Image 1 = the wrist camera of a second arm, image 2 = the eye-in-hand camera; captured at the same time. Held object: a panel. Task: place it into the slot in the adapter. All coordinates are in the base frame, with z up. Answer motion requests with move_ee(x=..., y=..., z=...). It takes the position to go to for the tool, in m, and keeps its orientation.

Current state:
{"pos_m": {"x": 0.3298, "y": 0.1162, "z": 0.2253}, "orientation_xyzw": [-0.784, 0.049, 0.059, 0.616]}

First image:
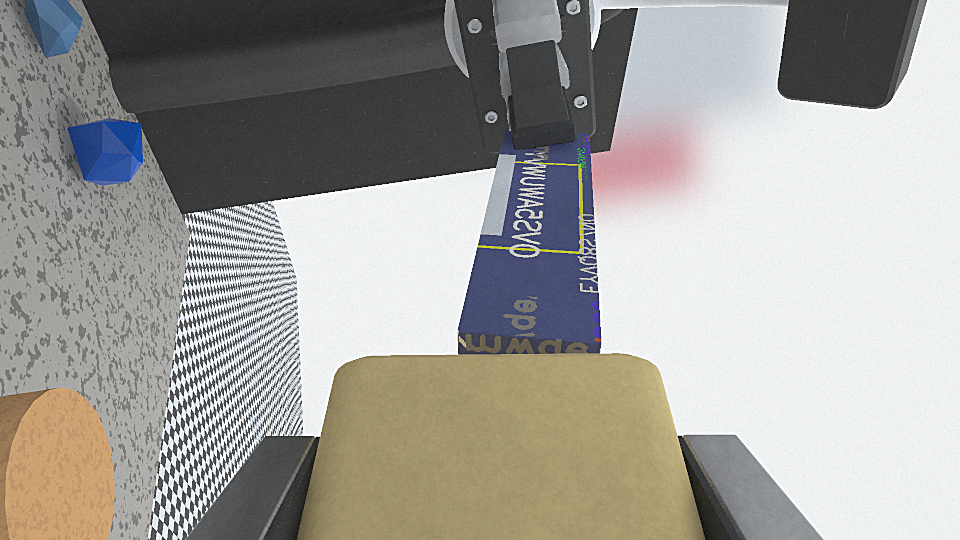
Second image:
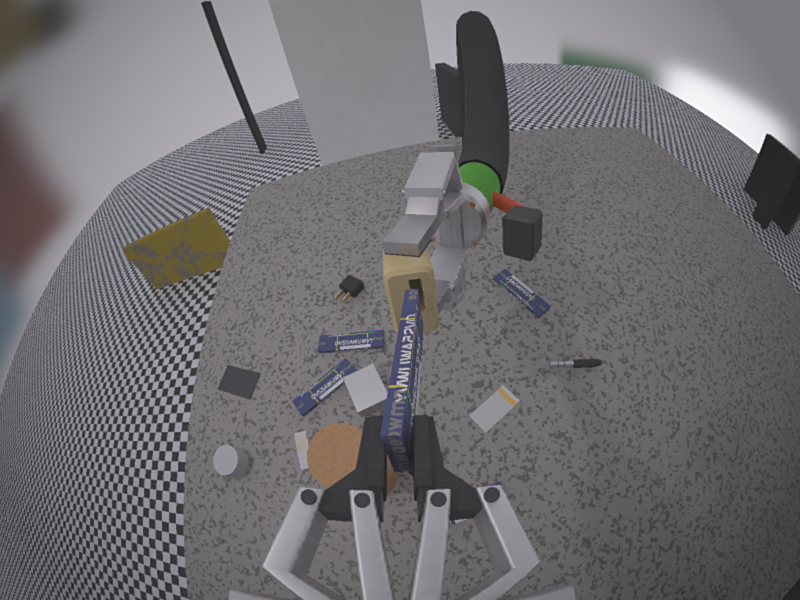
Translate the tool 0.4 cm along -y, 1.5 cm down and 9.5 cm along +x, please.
move_ee(x=0.4248, y=0.1122, z=0.2103)
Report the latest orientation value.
[-0.784, 0.049, 0.059, 0.616]
